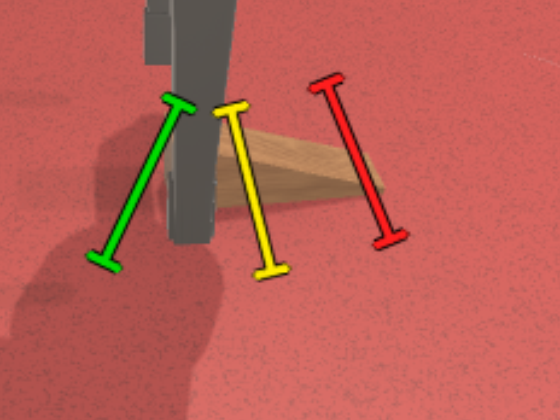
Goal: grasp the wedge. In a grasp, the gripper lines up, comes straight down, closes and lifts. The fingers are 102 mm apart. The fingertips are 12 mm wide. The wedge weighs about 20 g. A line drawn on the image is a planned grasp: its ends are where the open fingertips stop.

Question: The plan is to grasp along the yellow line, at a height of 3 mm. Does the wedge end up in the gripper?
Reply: Yes
